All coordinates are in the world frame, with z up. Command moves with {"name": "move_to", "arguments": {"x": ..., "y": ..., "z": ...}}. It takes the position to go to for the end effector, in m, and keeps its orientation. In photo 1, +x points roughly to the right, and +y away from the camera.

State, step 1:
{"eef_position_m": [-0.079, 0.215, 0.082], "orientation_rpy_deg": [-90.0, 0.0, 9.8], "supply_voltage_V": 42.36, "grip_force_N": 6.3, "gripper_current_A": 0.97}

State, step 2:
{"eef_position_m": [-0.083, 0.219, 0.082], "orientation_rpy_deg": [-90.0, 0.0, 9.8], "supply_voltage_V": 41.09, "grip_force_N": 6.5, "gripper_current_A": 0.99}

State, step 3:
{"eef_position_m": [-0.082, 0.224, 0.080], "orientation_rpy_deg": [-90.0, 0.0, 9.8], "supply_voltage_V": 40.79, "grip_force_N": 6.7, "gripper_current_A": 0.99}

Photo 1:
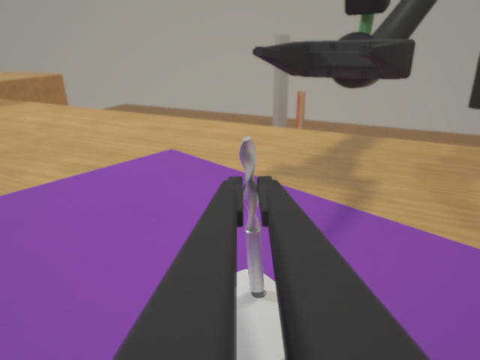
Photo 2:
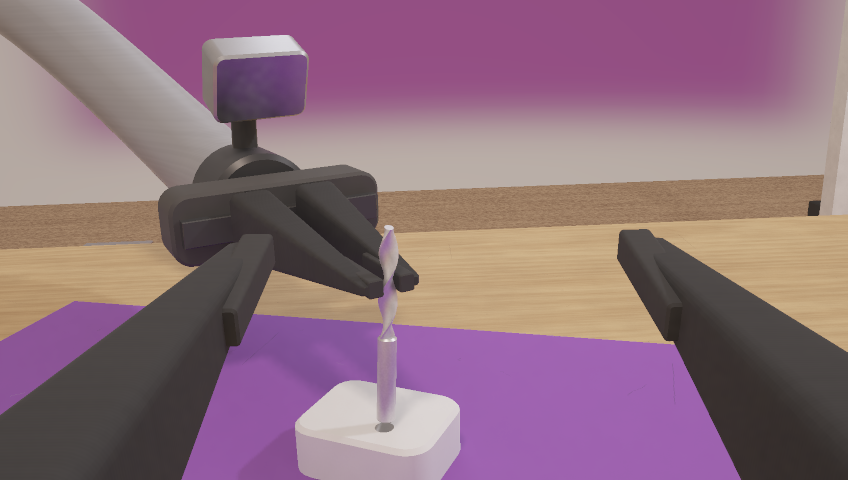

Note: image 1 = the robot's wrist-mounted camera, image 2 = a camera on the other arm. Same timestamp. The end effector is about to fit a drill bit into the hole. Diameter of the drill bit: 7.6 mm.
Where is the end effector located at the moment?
[-0.082, 0.224, 0.080]
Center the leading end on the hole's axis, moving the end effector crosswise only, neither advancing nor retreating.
{"name": "move_to", "arguments": {"x": -0.081, "y": 0.225, "z": 0.080}}
